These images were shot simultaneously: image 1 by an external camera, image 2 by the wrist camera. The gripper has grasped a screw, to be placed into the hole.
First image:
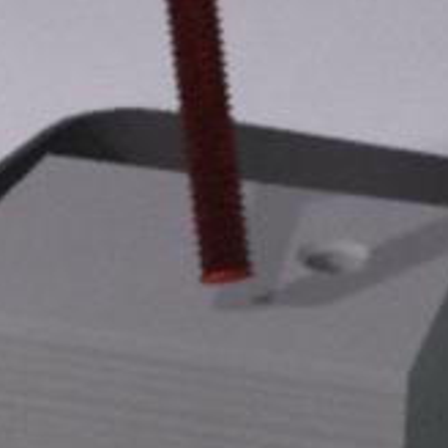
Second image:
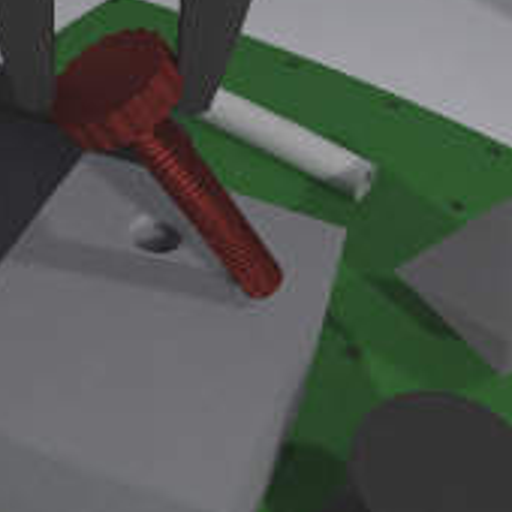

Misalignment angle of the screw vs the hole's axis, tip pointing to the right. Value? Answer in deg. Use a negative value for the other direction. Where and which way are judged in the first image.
9.9
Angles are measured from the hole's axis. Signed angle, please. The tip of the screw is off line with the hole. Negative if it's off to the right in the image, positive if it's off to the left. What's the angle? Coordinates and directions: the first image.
-9.9°
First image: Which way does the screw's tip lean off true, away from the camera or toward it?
Toward
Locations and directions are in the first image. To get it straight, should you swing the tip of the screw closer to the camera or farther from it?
farther
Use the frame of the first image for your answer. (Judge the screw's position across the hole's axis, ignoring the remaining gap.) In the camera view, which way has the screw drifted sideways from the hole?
To the left
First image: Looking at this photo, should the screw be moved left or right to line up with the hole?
It should be moved right.
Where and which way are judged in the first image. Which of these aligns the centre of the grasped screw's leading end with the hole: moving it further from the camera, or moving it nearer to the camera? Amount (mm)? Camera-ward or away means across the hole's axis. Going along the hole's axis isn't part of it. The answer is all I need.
20 mm further
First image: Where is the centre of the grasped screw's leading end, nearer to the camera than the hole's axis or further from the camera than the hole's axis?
nearer
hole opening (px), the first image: (335, 256)
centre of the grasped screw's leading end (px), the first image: (227, 280)
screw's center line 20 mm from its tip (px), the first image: (209, 137)
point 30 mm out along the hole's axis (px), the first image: (343, 63)
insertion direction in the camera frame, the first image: [-0.06, 0.96, 0.27]
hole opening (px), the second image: (157, 232)
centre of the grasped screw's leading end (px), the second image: (263, 281)
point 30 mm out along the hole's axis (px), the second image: (166, 102)
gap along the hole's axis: 5 mm
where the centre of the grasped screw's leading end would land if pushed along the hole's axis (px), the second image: (259, 302)
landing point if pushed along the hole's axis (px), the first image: (226, 315)
